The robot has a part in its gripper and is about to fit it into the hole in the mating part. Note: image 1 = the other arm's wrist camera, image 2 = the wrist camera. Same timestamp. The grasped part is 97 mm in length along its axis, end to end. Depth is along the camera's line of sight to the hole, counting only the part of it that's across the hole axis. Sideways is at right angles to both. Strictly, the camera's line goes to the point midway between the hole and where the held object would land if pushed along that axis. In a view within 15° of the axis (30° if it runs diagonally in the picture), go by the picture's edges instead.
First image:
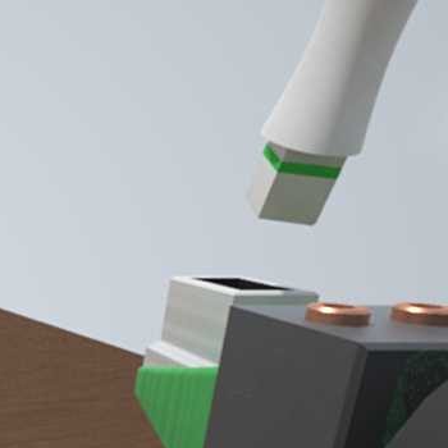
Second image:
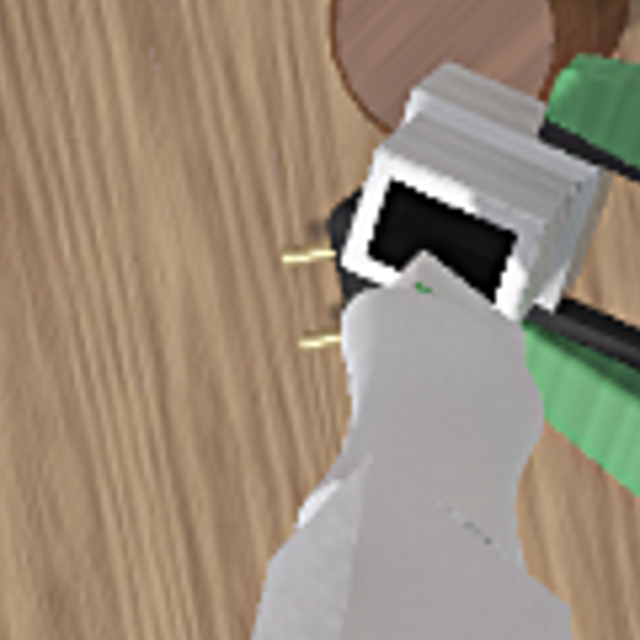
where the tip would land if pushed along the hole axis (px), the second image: [490, 266]
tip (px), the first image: [277, 210]
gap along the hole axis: 11.4 mm
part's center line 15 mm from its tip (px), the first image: [325, 101]
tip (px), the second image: [448, 315]
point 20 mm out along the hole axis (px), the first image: [265, 149]
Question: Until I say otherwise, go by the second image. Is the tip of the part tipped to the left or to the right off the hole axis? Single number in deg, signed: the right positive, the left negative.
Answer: -16
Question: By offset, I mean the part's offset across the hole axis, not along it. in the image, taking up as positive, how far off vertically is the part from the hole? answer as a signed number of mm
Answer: -1.4 mm
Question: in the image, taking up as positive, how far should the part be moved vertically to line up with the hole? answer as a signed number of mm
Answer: +1.4 mm
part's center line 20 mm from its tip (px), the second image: [435, 440]
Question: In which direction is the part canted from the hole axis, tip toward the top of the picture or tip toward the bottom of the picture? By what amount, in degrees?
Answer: 3° up
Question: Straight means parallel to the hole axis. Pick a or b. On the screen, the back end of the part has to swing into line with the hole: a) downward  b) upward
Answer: b
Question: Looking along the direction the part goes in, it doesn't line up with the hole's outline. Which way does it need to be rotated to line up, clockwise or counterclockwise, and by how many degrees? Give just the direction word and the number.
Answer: counterclockwise 23
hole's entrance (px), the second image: [439, 245]
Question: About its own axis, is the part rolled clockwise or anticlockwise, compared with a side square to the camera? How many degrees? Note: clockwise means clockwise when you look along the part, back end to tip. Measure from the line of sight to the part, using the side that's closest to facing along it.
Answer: 34° clockwise
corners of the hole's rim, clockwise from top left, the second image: [389, 176], [518, 233], [490, 315], [363, 256]
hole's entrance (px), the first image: [239, 283]
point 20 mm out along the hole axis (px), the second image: [358, 332]
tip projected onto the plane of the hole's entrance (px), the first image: [262, 288]
